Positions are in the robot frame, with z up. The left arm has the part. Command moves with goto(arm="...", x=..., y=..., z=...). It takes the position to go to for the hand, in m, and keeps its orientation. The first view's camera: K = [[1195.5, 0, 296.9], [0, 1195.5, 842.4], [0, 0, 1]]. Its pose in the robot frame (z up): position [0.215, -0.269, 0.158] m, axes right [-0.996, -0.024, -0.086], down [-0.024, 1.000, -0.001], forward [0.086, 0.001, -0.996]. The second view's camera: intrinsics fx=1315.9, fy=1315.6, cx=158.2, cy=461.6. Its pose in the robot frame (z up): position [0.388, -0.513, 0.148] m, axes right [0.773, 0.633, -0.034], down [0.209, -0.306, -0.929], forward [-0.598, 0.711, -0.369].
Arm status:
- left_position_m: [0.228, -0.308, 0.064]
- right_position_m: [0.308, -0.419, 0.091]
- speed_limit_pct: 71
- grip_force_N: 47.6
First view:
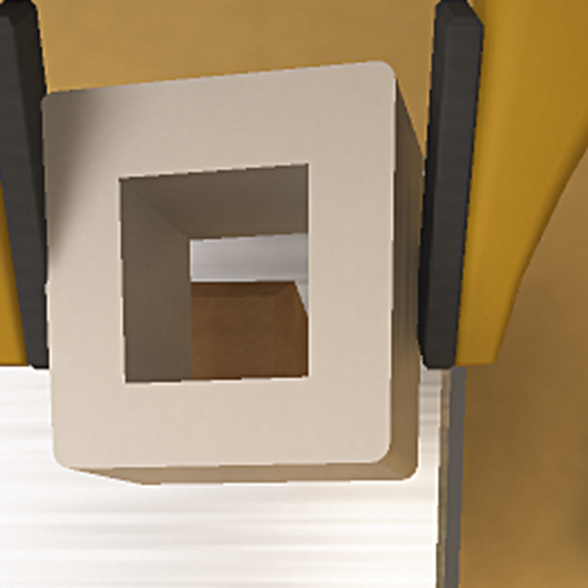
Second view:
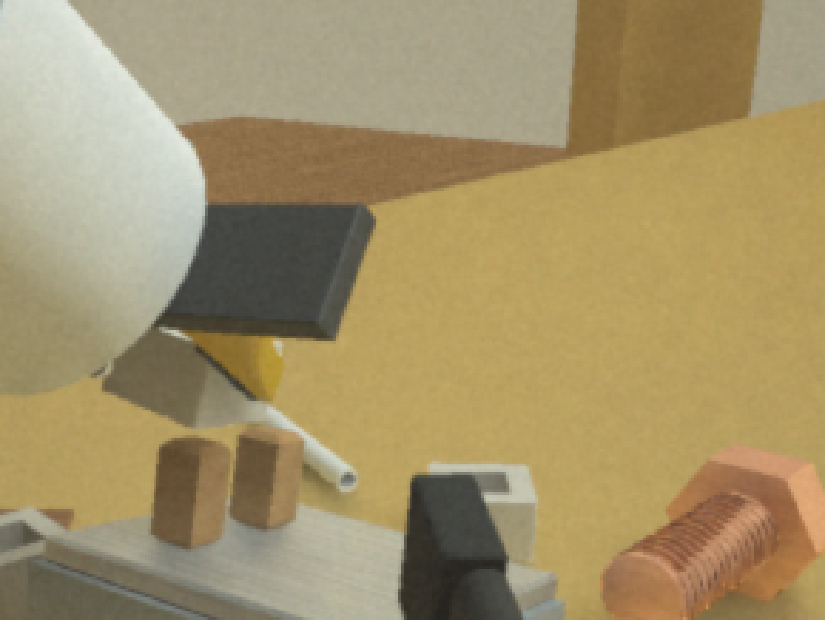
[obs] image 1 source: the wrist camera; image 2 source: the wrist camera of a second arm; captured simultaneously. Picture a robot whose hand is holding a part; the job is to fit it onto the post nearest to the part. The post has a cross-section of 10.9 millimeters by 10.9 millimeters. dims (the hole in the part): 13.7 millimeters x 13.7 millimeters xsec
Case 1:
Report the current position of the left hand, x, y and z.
[0.228, -0.308, 0.064]

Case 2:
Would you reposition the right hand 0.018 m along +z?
goto(arm="right", x=0.308, y=-0.419, z=0.109)
